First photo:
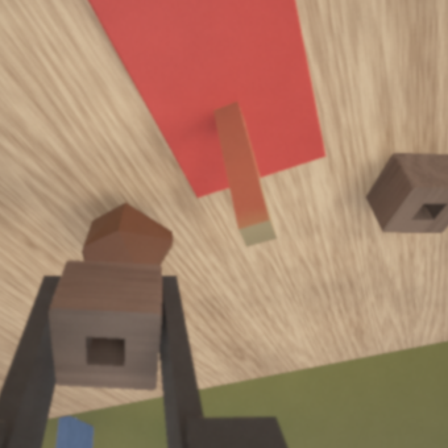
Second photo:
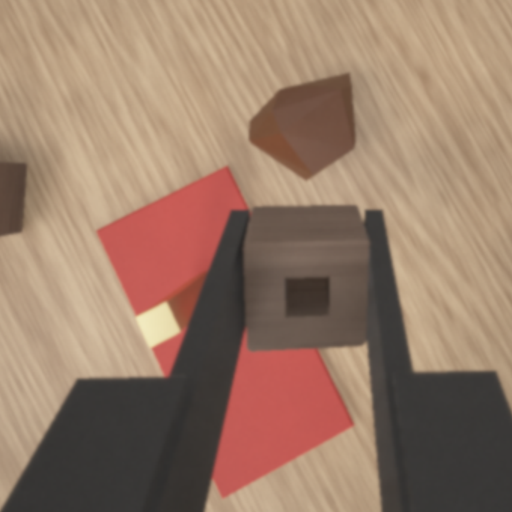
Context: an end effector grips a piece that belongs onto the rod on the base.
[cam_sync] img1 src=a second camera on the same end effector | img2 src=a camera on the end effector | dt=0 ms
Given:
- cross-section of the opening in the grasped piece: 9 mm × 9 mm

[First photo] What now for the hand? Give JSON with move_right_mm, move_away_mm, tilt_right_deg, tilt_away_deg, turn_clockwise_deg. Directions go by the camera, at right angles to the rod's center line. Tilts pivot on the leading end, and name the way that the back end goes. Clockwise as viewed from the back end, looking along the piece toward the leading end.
{"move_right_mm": 39.1, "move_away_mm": -12.9, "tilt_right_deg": 1, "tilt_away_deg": 20, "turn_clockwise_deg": -27}
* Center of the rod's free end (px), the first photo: [257, 234]
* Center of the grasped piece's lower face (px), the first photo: [113, 299]
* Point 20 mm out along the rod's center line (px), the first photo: [274, 303]
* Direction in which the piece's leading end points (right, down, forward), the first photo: [0.02, -0.48, 0.88]
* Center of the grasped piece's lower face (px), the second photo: [305, 253]
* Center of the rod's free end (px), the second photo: [158, 324]
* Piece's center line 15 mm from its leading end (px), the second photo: [307, 287]
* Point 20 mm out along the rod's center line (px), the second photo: [124, 353]
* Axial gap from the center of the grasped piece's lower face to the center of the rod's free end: 8 mm
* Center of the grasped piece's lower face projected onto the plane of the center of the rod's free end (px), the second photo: [307, 248]
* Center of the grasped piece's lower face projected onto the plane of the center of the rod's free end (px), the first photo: [114, 274]
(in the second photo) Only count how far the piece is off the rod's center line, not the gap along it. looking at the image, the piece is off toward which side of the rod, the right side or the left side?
the right side
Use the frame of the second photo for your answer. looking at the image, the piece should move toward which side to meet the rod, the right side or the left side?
the left side
